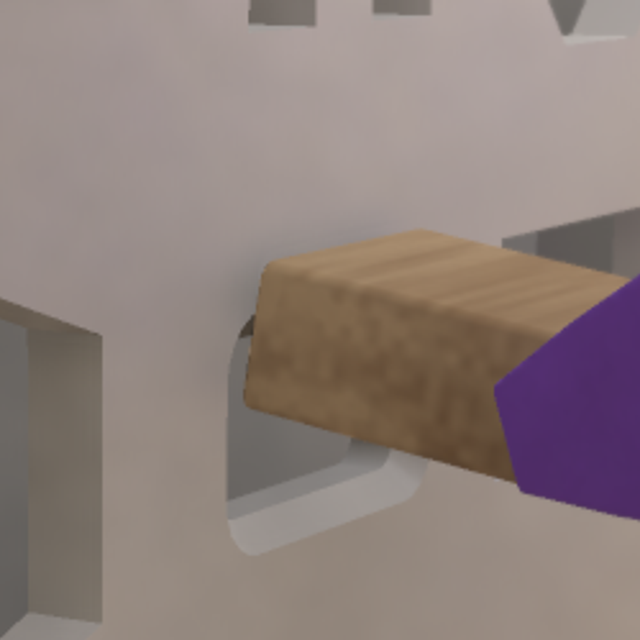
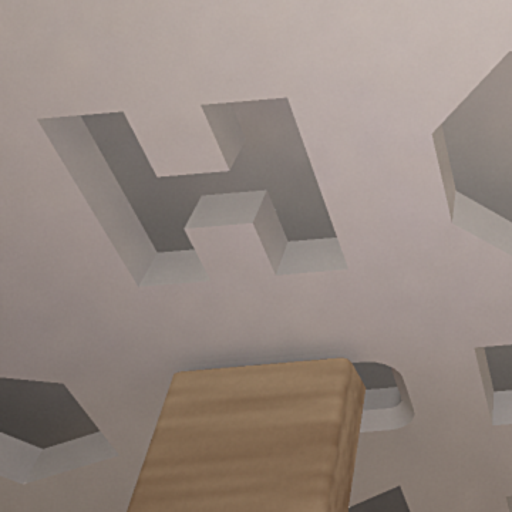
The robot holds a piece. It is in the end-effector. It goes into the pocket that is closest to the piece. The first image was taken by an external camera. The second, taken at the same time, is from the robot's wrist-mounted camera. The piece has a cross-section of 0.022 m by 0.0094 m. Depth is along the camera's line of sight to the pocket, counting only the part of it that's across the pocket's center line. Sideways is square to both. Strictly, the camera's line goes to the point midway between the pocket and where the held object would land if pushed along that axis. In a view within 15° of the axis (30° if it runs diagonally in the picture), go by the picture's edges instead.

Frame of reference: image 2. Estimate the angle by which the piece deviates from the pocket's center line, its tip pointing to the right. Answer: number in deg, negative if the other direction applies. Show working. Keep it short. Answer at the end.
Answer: Tip at [272, 381]
10 mm back along its center line: [252, 464]
If it were straight, that would be at [247, 458]
The difference has a component of 6.1 px to the right
At about 8.99 px/mm, that's 6.1 / 8.99 = 0.7 mm
Its back end leans asin(0.7 / 10) = 4° that way, so its tip points to the left
Answer: -4
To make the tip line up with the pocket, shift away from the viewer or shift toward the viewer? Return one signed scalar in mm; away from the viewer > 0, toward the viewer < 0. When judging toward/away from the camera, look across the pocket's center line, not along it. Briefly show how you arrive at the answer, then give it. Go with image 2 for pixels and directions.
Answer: Image 2: tip at [272, 381], pocket at [303, 403]
Image 1: tip at [336, 314], pocket at [336, 410]
Let g be the gap along the axis, d the offset away from image 2's camera, and s the offset to the right in image 2
s ≈ -4.5 mm
In image 2 it looks -2.0 mm out along the axis: 0.85 g + 0.52 d + 0.01 s = -2.0
In image 1 it looks -6.1 mm across the axis (down is positive): 0.97 d + 0.25 s = -6.1
Solving: g = 0.8 mm, d = -5.1 mm
Answer: 5.1
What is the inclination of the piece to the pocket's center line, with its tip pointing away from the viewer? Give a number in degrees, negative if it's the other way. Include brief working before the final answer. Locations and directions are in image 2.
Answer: If it were straight, the piece would be seen about 58° from end-on
It's seen about 65° from end-on
Its back end leans 65 - 58 = 7° away from the viewer, so its tip points toward the viewer
Answer: -7
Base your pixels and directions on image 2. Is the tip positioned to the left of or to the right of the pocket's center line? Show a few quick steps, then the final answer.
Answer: Tip at [272, 381], pocket at [303, 403]
Gap along the axis ≈ 0.9 mm
Pushed straight in, it lands at [274, 375]
Its miss has a component of 36.1 px to the left
Scale that way ≈ 7.96 px/mm
Offset = 36.1 / 7.96 = 4.5 mm
Answer: left
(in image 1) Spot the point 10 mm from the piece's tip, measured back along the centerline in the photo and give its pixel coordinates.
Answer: [476, 351]
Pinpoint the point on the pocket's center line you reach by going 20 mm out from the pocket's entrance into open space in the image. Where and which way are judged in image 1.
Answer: [623, 441]
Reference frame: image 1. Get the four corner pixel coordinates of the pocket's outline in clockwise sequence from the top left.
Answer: [244, 346], [423, 301], [418, 467], [242, 529]
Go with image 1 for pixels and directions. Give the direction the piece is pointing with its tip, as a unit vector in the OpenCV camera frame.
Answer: [-0.82, -0.27, 0.50]
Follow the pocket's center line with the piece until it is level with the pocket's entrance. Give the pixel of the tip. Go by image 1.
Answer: [324, 313]
